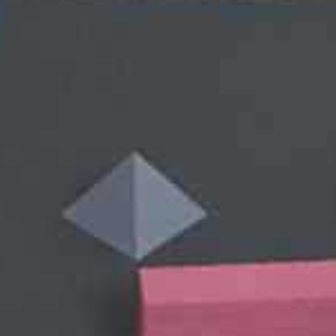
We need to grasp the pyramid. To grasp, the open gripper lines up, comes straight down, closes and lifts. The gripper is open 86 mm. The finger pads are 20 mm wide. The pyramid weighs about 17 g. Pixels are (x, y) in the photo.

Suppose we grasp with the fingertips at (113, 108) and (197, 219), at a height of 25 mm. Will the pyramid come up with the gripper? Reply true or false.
false
